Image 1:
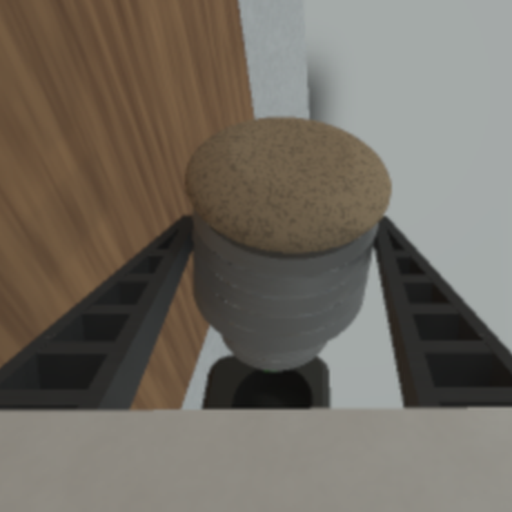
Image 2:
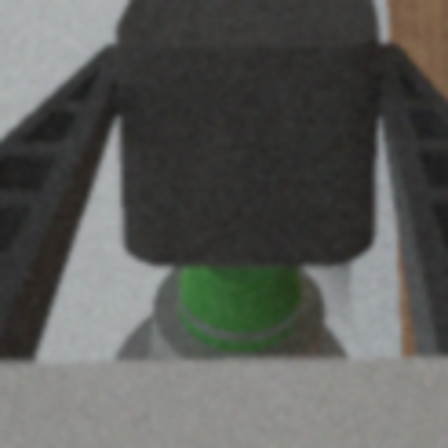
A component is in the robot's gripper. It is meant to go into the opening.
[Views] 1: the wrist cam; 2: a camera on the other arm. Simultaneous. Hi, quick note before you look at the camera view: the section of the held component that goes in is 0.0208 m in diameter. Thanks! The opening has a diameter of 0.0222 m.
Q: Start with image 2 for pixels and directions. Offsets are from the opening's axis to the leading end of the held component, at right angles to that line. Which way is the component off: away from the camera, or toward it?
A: away
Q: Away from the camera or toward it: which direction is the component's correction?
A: Toward the camera.
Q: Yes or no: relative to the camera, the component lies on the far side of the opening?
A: Yes
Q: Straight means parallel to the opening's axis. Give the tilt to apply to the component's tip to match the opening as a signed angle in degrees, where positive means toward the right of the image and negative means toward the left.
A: -5°
